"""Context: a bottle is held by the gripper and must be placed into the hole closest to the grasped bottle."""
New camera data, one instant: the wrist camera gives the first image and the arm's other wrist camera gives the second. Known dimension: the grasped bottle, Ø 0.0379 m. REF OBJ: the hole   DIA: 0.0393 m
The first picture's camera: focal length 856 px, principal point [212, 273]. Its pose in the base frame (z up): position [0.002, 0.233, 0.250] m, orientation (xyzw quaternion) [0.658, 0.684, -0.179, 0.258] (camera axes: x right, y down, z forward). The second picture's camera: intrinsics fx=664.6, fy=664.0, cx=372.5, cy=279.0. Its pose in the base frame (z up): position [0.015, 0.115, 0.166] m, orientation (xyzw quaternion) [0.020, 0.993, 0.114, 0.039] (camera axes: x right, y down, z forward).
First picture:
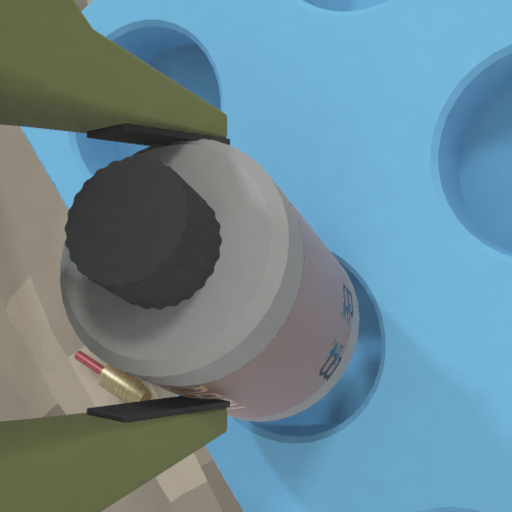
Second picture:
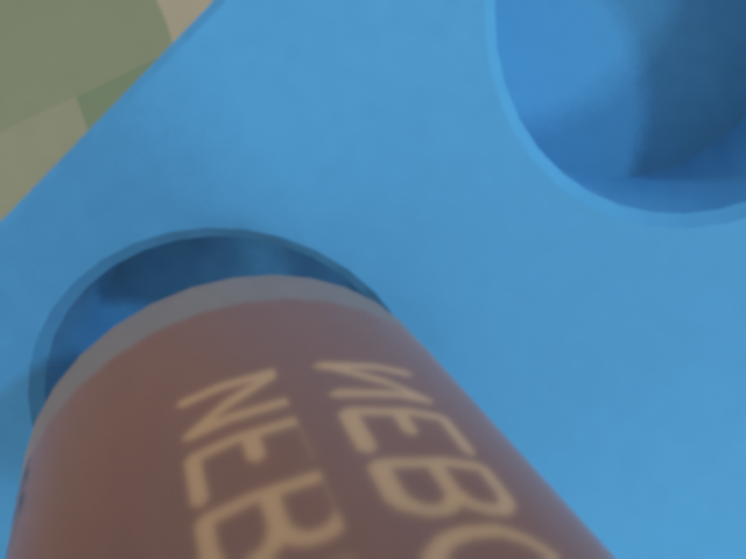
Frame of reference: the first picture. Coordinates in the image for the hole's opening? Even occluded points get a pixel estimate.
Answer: [286, 341]
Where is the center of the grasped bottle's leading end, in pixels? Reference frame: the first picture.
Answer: [266, 326]
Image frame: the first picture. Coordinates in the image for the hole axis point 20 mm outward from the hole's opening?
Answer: [243, 349]
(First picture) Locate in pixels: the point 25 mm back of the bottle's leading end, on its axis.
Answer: [218, 290]
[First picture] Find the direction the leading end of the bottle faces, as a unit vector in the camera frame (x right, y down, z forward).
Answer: [0.38, 0.30, 0.87]
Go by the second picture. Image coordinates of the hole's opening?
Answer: [229, 415]
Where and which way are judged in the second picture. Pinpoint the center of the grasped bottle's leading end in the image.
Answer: [250, 454]
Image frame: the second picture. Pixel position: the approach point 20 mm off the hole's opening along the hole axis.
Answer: [187, 552]
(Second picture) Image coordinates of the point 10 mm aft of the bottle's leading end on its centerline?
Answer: [273, 527]
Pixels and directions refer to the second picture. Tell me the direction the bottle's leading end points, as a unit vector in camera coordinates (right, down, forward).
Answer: [-0.34, -0.37, 0.86]
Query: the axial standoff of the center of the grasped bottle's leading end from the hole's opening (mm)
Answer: 8
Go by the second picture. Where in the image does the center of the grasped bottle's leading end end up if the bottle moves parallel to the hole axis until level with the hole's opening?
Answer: [261, 406]
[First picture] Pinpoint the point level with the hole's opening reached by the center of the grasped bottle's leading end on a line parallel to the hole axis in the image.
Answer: [283, 324]
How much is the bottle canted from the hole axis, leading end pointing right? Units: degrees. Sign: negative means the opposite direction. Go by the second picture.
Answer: -18
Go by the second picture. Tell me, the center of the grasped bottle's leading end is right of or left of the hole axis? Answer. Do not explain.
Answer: right
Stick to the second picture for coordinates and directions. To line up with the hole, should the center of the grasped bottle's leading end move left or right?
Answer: left
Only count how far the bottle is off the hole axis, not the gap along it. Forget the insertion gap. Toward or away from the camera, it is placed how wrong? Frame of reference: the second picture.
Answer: Too much toward the camera
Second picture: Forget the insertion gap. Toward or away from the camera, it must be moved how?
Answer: Away from the camera
